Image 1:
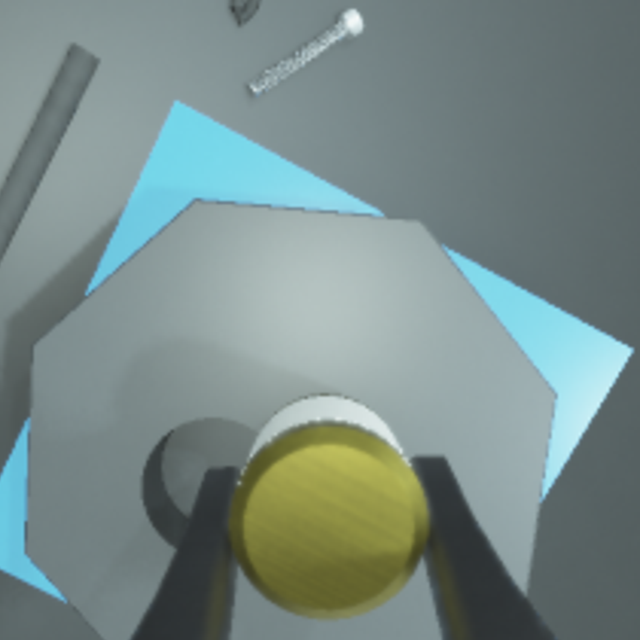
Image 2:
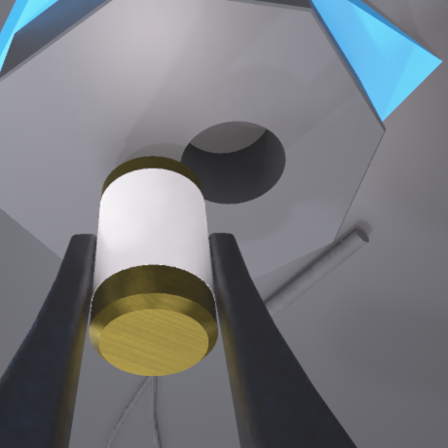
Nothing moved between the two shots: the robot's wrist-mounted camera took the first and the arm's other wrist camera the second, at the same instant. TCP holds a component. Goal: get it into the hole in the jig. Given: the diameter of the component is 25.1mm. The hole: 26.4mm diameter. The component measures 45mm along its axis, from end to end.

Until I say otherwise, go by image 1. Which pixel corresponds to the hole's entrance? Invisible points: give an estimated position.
(213, 490)

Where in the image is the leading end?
(324, 465)

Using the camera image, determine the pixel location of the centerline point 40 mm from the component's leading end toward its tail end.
(327, 519)

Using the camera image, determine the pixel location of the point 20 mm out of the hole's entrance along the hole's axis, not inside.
(199, 515)

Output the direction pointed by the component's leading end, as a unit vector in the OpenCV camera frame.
[0.04, -0.20, 0.98]

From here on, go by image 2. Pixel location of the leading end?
(152, 191)

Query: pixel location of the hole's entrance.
(232, 164)

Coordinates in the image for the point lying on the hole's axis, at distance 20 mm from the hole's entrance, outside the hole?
(242, 219)

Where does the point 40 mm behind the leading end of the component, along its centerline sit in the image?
(153, 322)

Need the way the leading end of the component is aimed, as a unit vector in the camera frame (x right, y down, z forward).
[0.00, -0.62, 0.78]

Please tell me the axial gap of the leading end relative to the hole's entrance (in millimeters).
4.8 mm

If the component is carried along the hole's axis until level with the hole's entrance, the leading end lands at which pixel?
(152, 178)

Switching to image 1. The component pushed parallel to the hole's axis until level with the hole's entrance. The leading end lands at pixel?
(324, 460)

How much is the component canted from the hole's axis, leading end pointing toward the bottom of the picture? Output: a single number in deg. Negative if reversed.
0

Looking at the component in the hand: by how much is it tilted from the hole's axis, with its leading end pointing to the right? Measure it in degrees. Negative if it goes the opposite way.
0

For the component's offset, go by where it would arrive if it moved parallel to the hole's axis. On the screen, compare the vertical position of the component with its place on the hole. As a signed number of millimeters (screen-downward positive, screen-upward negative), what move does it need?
+5.6 mm

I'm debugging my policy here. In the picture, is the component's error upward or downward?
Upward
